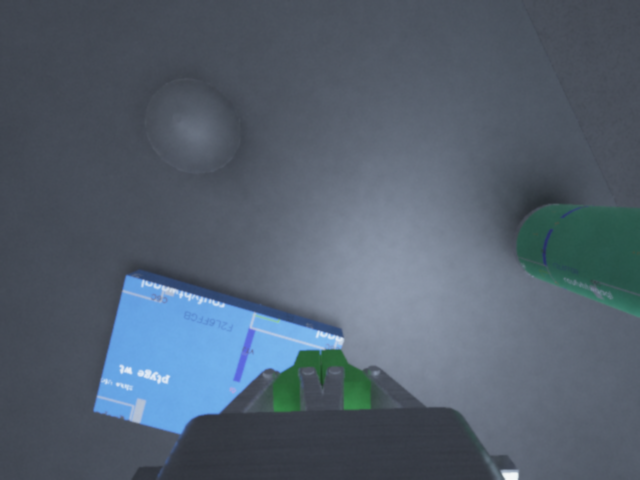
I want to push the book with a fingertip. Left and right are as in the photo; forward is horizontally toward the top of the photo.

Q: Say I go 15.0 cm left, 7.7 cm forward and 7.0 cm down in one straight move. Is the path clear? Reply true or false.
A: true
